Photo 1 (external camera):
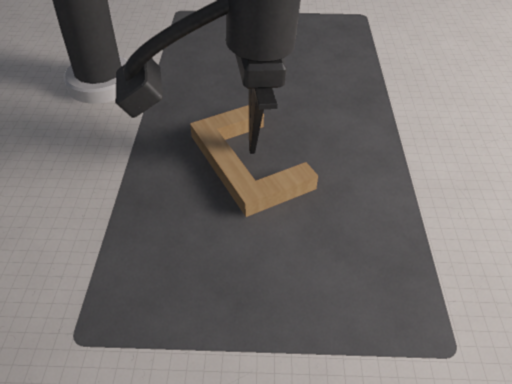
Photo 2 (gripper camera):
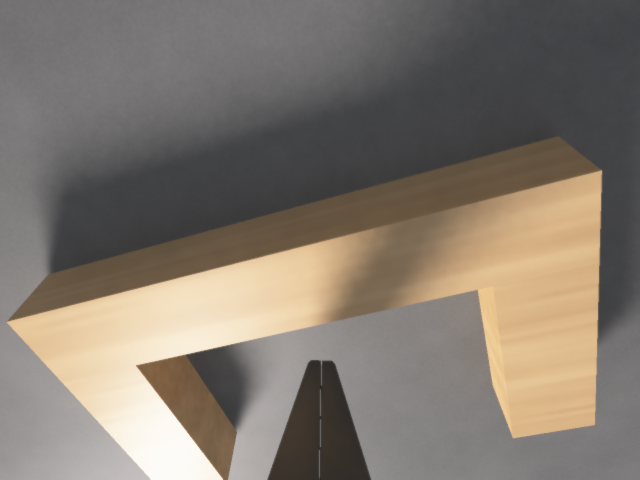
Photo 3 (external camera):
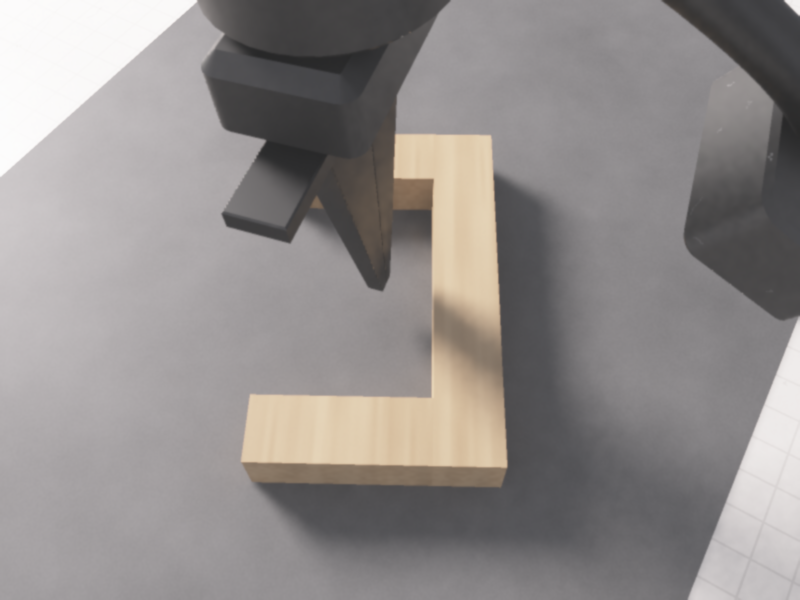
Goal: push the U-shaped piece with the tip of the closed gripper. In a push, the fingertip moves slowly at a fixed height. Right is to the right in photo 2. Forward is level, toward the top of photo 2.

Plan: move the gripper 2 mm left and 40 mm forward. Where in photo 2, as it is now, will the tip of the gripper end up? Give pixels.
(314, 249)

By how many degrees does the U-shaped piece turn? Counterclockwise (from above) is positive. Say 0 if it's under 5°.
0
